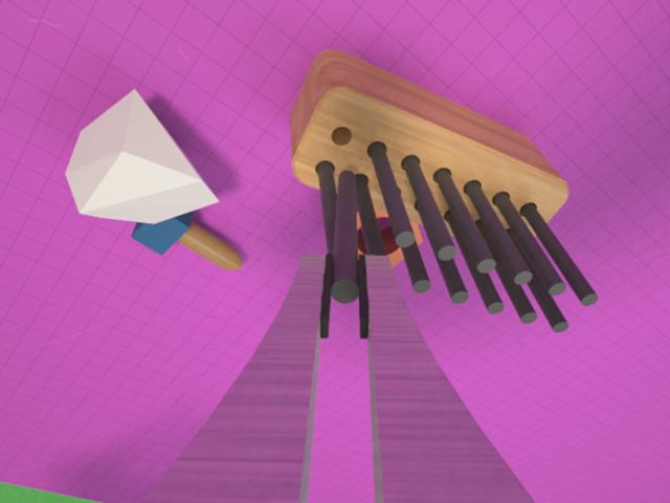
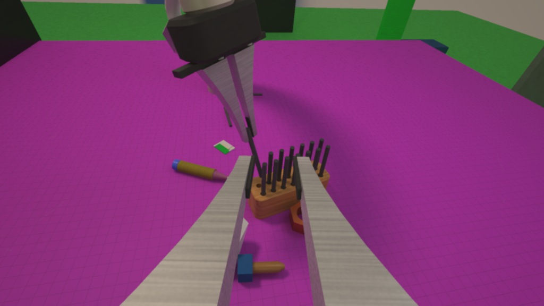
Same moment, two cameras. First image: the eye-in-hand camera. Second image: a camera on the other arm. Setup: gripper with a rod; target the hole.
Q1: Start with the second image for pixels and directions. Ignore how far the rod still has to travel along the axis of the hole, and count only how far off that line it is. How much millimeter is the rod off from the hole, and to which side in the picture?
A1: 3.1 mm to the right
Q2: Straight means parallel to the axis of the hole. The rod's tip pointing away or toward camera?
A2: toward
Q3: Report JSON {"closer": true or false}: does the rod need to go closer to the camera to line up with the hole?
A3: {"closer": false}
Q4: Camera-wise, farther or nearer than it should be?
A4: Nearer
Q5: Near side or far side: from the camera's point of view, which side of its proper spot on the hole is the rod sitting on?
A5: Near side
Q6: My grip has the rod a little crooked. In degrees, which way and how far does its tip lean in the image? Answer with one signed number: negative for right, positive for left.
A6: -14°
